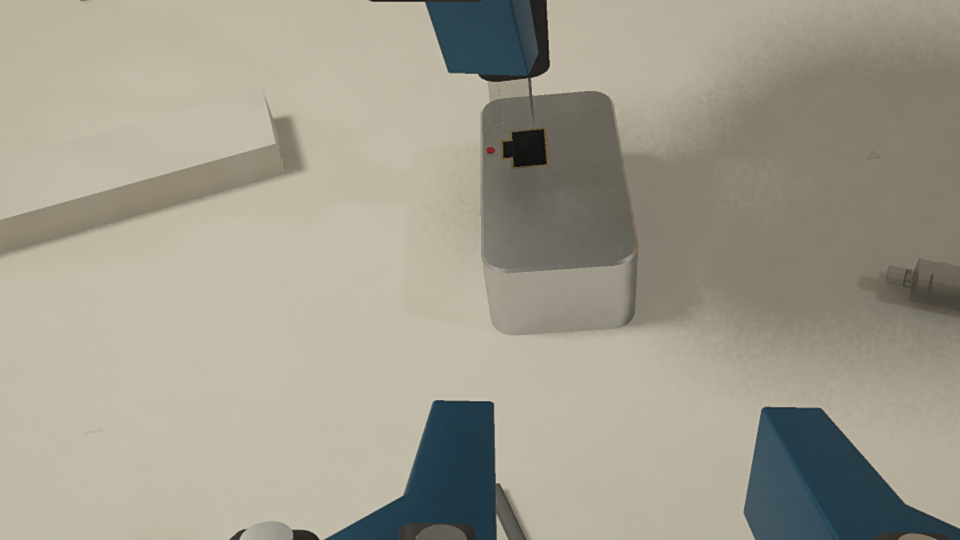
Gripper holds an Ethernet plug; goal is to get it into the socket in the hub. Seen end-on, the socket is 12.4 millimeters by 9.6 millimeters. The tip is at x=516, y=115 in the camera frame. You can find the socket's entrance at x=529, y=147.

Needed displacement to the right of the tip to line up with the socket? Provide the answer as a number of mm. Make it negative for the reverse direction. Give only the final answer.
2.1
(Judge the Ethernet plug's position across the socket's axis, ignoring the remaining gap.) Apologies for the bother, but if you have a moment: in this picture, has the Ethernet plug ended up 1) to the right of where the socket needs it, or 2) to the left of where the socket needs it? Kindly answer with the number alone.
2
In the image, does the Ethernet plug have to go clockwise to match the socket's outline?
Yes.
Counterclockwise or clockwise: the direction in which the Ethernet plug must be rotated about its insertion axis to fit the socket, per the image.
clockwise
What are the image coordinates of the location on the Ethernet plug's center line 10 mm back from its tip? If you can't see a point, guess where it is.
x=513, y=76
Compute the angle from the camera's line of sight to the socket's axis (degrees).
50°
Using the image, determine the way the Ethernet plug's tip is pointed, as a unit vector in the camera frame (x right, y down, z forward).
[0.10, 0.67, 0.74]
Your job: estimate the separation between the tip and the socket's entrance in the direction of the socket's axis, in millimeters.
9.5 mm
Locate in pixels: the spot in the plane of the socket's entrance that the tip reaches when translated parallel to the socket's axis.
x=519, y=149
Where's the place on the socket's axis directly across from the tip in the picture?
x=526, y=114
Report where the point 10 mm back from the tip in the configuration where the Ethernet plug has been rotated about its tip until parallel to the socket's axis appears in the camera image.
x=513, y=76
